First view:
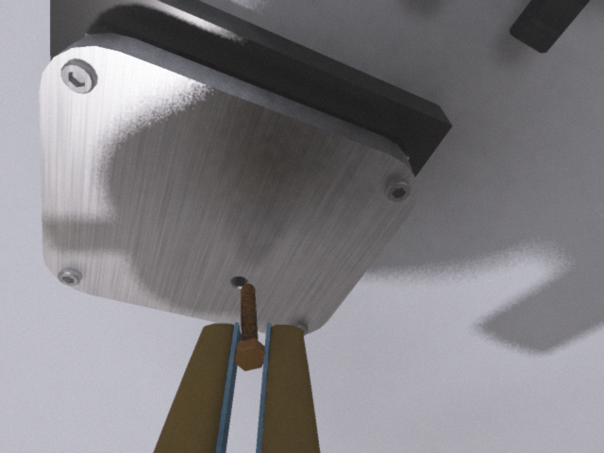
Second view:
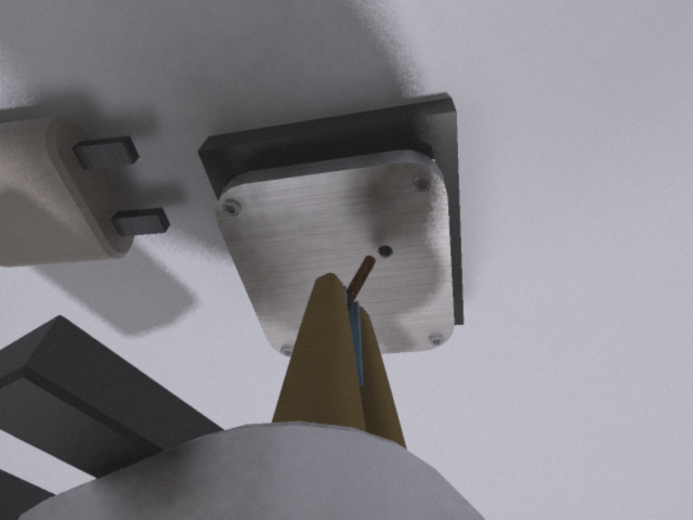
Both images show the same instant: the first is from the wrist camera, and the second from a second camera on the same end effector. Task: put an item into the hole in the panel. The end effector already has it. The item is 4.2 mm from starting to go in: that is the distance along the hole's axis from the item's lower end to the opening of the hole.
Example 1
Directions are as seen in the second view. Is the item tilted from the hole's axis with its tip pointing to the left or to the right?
right
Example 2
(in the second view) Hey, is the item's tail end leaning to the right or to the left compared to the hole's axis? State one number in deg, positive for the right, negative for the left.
-20
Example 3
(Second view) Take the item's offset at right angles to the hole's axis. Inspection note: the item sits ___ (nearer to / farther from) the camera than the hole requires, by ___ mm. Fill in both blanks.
Nearer to, 0.7 mm
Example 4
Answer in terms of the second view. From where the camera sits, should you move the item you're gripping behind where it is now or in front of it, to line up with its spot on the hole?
Behind
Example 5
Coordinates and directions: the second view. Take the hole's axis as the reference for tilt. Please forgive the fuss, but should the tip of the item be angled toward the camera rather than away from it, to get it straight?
No
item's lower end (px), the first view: [247, 289]
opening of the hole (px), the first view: [239, 282]
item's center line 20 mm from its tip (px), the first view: [250, 354]
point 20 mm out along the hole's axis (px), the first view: [227, 366]
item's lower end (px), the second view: [370, 259]
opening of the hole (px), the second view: [385, 251]
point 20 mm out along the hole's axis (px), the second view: [385, 306]
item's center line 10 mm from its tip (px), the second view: [355, 286]
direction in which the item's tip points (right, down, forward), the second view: [0.40, -0.62, 0.67]
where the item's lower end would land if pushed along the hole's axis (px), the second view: [371, 249]
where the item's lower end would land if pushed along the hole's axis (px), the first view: [249, 274]
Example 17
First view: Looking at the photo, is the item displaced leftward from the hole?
No
